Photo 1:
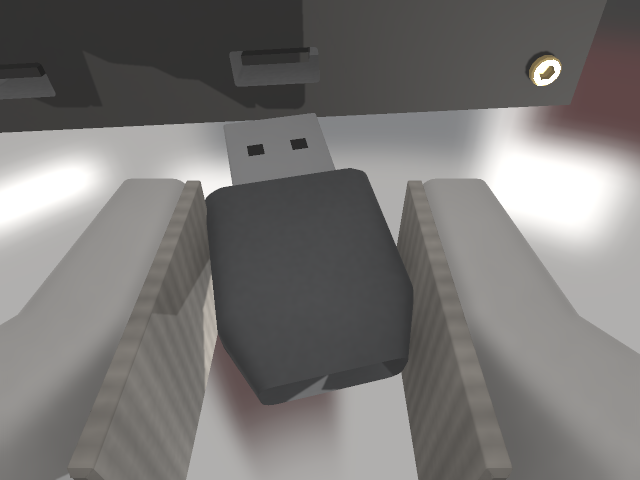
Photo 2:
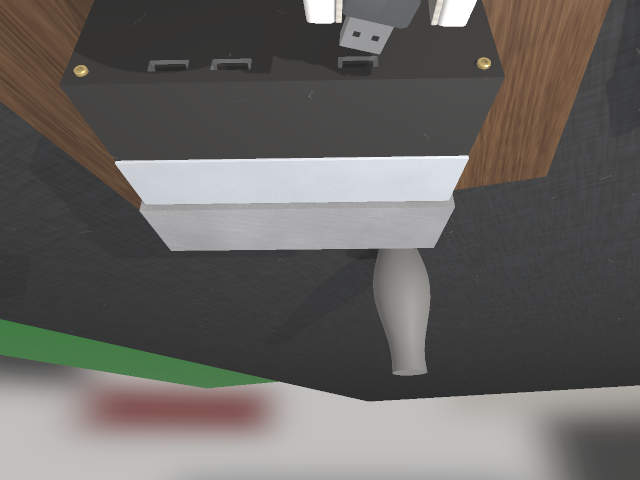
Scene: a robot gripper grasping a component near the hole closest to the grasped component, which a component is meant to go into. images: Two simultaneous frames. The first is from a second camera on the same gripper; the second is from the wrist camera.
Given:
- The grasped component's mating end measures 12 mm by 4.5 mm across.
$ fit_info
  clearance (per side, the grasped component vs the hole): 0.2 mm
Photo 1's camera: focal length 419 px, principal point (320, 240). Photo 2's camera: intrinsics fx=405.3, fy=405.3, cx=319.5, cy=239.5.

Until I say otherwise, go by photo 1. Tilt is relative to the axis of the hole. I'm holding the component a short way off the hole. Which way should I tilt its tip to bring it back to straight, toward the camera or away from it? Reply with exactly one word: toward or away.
away
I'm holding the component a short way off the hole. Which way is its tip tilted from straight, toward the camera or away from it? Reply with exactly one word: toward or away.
toward
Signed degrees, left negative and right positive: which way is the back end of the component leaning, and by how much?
+17°
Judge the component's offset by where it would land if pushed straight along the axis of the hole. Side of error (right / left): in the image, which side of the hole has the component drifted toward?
Right
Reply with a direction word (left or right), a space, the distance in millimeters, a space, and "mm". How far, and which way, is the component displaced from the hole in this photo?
right 1 mm
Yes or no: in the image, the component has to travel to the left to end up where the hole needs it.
Yes
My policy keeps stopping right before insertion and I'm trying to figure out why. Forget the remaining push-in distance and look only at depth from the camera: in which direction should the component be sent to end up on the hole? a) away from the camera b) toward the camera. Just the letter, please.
b
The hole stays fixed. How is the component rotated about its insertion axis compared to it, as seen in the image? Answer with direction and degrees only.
clockwise 3 degrees
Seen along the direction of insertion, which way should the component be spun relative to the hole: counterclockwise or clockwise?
It should be spun counterclockwise.
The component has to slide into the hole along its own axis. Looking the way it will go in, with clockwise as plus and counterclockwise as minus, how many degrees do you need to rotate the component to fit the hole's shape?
-3°
